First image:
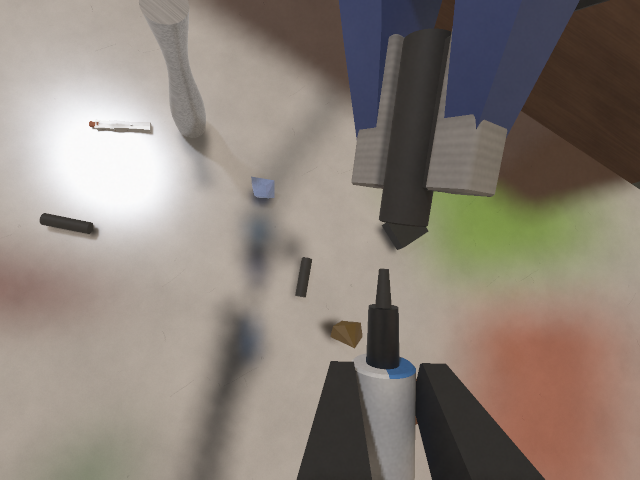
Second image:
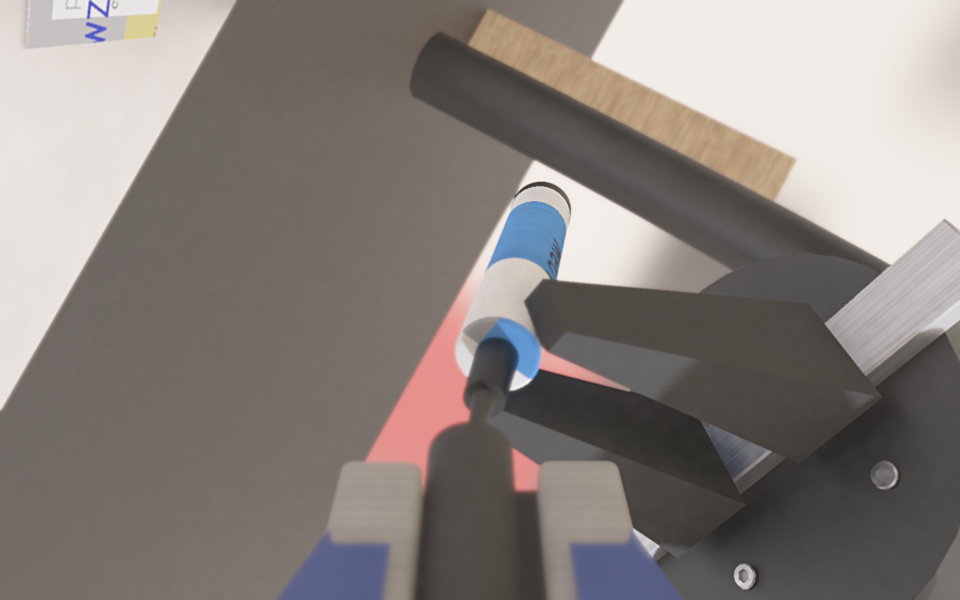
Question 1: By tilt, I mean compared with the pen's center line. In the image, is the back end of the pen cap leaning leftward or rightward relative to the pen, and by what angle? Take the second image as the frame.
Rightward, 10°
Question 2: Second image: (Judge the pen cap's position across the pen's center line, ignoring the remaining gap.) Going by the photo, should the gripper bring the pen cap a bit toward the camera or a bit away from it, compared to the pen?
A bit away from the camera, 4 mm.
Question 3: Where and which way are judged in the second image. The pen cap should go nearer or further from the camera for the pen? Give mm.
Further, 4 mm.
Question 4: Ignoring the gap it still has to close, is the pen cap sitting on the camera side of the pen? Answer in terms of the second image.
Yes
